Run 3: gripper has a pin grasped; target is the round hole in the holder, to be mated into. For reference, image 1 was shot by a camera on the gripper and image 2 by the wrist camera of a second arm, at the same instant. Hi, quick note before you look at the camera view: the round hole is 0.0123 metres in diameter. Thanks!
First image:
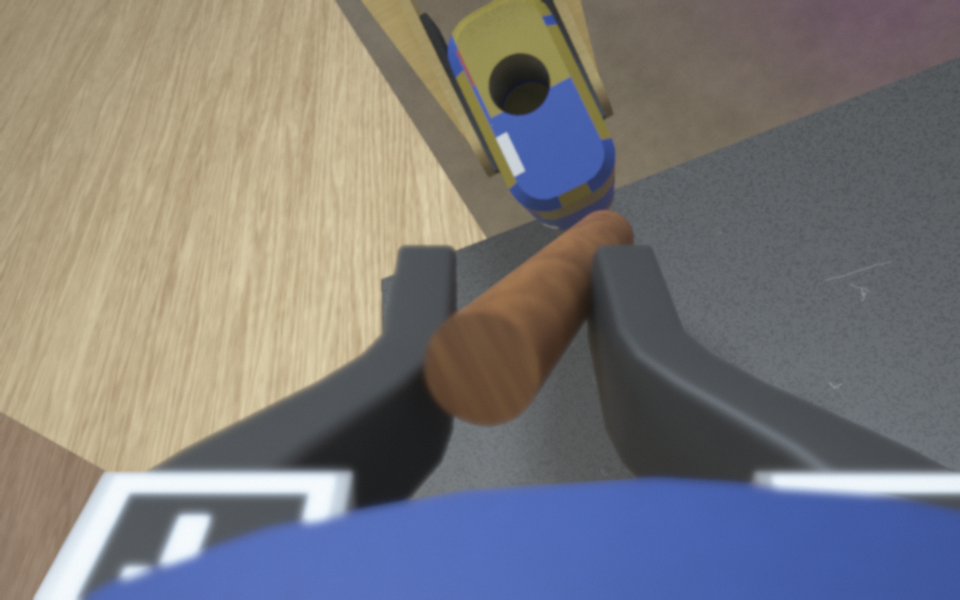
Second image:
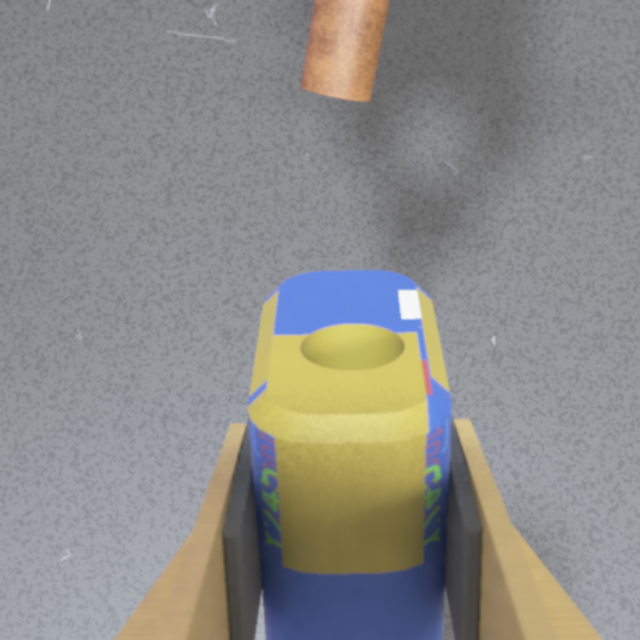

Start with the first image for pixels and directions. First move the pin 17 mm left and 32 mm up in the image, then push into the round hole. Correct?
Not yet. Swing the pin's tail end 7 degrees right and 12 degrees up in the image, pivoting on its tip. Then make that move, and slide it straight in.
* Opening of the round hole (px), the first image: (519, 84)
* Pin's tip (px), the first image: (604, 239)
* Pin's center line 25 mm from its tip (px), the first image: (579, 265)
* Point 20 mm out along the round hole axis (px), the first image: (505, 53)
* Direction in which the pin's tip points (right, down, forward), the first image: [0.29, -0.23, 0.93]
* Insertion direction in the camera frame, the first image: [0.17, -0.02, 0.99]
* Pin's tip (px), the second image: (335, 93)
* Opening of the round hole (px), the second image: (352, 346)
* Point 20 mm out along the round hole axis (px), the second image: (349, 180)
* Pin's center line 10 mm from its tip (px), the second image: (349, 17)
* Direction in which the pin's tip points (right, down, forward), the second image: [-0.19, 0.91, 0.37]
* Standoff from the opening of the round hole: 21 mm
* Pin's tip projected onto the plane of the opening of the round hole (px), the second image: (339, 236)
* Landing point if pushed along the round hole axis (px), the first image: (605, 246)
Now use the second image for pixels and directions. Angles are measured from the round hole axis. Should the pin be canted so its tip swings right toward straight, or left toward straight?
Right
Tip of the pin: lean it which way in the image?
Right
